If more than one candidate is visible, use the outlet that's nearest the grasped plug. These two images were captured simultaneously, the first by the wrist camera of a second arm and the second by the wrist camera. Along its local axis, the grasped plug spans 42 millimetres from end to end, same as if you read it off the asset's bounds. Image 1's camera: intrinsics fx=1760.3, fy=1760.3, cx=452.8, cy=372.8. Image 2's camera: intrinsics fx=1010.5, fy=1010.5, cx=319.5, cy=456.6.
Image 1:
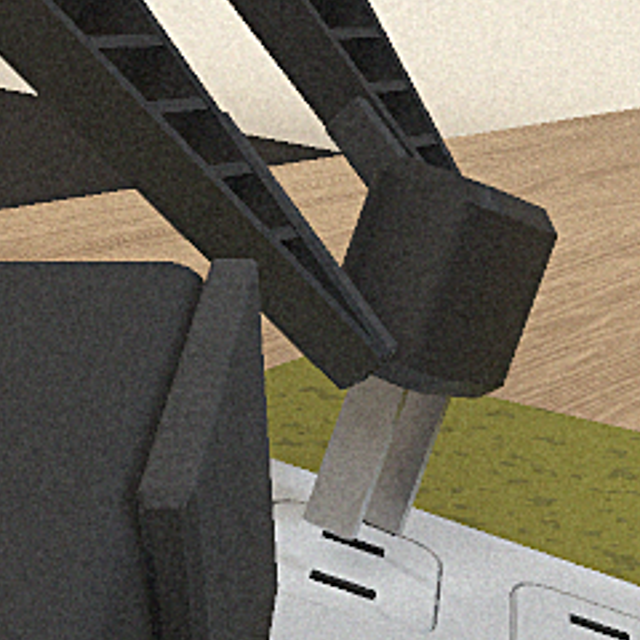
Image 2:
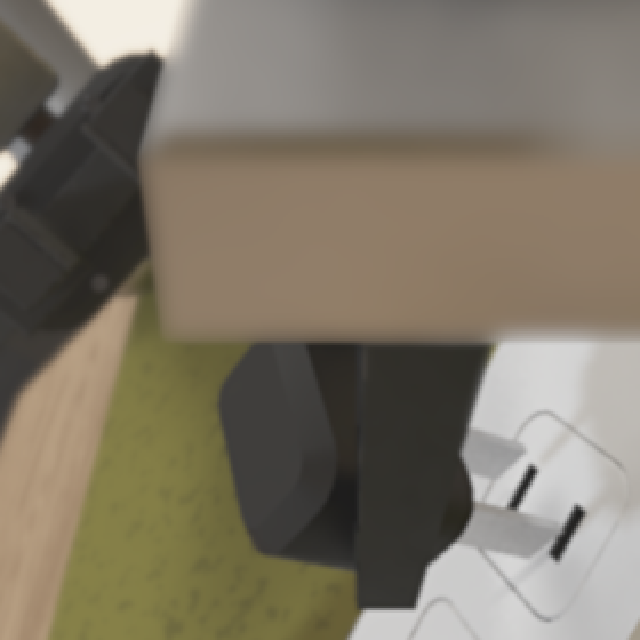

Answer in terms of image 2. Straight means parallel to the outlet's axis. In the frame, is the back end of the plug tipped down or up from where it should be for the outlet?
down
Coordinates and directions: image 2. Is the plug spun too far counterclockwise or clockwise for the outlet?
Clockwise
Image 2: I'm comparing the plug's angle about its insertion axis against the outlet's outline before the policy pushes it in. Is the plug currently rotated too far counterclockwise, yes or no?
No.
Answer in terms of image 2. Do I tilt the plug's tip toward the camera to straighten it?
Yes.
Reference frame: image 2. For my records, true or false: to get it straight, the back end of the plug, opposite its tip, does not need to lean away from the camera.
False
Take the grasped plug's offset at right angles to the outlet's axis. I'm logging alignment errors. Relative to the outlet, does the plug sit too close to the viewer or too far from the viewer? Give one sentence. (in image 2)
It sits too close to the viewer.
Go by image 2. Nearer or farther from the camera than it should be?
nearer
